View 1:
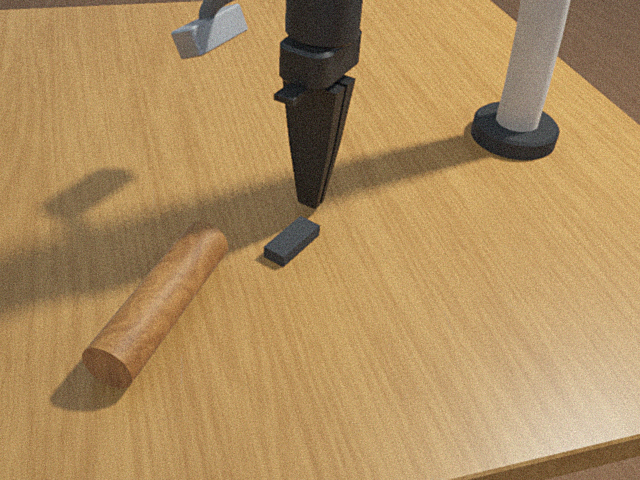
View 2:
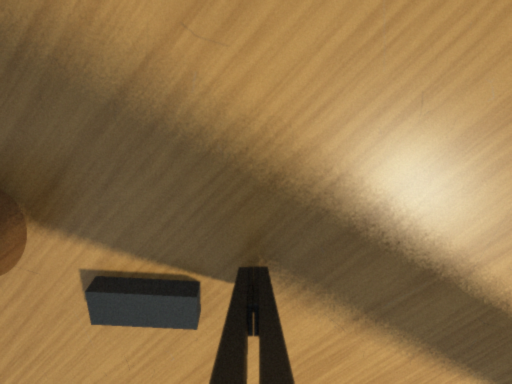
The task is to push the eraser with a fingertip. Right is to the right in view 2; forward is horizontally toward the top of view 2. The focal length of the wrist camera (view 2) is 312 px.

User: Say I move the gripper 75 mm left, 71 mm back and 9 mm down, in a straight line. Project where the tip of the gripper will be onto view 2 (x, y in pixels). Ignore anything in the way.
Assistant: (129, 365)

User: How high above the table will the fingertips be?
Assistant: -4 mm

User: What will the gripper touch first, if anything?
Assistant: The eraser

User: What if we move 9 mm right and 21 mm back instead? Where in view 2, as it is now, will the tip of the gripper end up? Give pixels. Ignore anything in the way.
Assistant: (270, 313)

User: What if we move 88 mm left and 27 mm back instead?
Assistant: (81, 323)

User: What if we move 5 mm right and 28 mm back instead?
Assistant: (262, 324)
